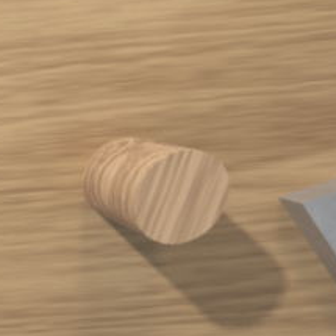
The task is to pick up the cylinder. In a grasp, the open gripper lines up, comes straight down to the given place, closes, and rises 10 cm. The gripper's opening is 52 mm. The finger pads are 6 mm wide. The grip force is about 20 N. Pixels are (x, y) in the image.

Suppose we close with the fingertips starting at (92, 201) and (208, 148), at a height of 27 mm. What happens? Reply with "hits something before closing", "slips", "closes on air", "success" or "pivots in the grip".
success
